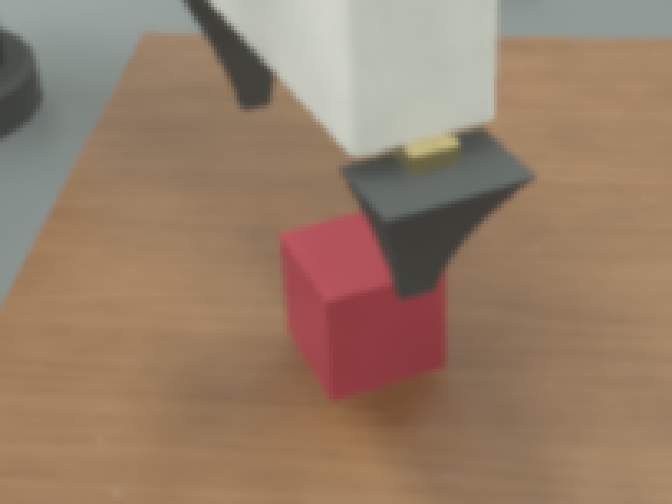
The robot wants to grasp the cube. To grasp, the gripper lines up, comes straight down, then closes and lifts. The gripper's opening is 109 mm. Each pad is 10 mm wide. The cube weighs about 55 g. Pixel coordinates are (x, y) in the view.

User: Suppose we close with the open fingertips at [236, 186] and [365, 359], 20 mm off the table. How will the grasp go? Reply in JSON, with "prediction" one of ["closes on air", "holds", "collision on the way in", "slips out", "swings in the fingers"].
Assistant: {"prediction": "holds"}
